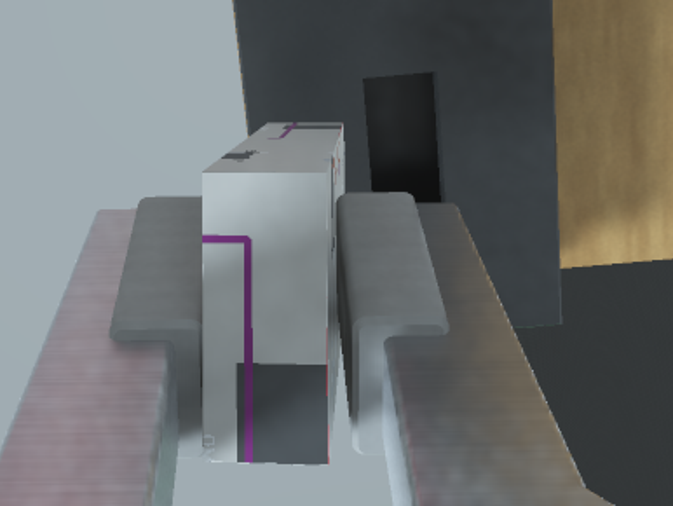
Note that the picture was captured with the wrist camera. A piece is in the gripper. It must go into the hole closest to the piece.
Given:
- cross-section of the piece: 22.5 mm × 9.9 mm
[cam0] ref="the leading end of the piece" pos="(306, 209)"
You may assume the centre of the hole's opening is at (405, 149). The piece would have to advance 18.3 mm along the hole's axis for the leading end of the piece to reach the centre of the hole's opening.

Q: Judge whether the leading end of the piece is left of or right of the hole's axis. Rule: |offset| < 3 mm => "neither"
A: left

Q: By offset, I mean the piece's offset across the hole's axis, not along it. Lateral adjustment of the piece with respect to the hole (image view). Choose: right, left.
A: Right

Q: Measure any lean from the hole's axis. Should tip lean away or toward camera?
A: toward

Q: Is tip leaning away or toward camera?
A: away

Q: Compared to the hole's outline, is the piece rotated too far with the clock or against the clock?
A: with

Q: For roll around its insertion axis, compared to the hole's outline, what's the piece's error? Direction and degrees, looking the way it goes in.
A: Clockwise 4°

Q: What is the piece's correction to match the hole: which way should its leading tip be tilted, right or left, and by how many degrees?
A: Left, 2 degrees

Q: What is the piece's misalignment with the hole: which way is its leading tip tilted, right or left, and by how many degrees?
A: Right, 2 degrees

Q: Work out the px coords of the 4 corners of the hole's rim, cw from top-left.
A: (362, 78), (437, 71), (446, 218), (374, 224)

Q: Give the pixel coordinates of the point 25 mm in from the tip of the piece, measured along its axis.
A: (293, 243)

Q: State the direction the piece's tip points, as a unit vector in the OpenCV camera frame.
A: [0.10, 0.06, 0.99]

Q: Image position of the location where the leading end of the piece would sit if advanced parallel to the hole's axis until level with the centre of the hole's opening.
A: (301, 150)
